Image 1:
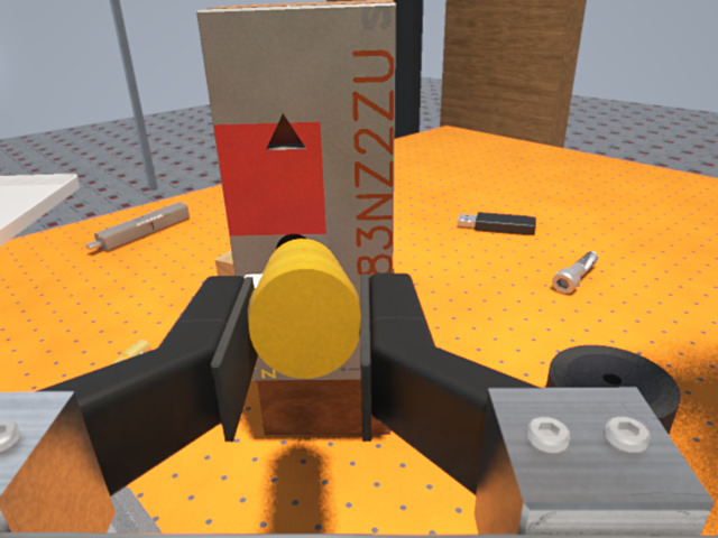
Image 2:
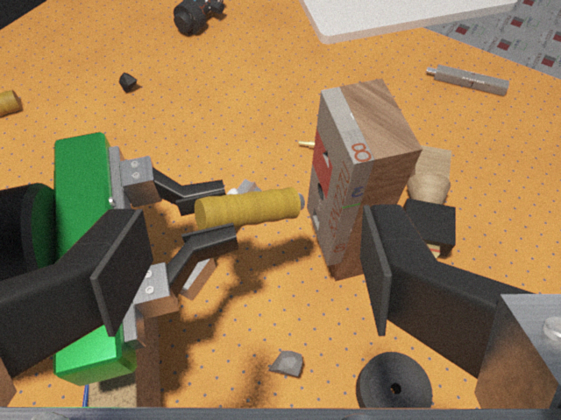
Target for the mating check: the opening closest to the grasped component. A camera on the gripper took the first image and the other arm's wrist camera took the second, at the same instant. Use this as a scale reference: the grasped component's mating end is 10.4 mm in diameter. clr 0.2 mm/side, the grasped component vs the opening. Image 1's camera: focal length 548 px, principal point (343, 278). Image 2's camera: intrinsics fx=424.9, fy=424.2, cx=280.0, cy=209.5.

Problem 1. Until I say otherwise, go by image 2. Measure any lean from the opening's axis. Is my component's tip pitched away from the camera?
Yes.
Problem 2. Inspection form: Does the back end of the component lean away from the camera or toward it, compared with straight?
The back end leans 21° toward the camera.
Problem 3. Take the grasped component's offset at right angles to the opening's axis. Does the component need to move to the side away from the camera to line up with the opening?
Yes
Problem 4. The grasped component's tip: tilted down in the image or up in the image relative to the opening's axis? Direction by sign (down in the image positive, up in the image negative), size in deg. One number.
+4
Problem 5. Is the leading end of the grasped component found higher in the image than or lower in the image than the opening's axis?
lower
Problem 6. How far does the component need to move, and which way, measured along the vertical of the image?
3 mm toward the top
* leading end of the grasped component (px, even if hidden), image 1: (302, 273)
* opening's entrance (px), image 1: (294, 250)
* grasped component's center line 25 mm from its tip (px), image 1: (303, 287)
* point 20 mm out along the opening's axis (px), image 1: (286, 284)
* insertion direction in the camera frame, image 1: [0.03, -0.47, 0.88]
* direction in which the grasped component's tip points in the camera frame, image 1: [-0.08, -0.14, 0.99]
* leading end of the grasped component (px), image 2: (300, 201)
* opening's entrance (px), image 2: (320, 191)
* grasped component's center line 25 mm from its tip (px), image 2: (262, 206)
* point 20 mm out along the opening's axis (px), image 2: (288, 198)
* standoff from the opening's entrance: 14 mm
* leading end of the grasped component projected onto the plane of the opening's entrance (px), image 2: (322, 196)
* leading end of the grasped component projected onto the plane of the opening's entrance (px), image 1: (307, 251)
